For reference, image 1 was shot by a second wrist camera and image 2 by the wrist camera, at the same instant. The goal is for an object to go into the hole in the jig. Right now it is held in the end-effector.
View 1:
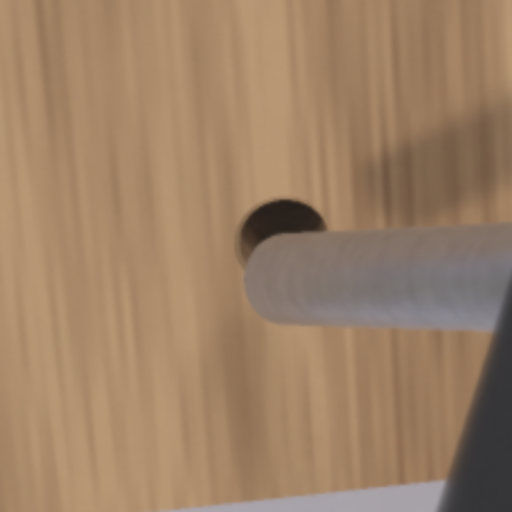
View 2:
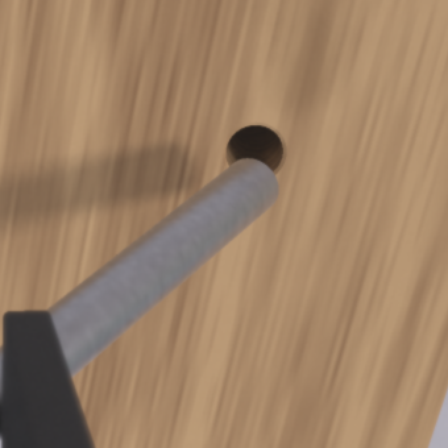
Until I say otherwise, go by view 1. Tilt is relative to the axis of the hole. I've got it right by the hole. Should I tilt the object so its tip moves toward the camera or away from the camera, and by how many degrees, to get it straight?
Tip toward the camera, 18°
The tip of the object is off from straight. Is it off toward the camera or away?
away
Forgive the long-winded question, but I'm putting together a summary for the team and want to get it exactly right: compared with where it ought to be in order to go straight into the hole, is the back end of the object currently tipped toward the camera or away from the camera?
Toward
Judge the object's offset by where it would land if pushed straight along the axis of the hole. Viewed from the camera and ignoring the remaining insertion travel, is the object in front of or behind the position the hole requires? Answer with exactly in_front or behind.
in_front
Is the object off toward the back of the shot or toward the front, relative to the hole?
Toward the front
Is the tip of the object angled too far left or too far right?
Too far left
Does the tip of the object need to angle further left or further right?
Further right
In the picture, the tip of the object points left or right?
left
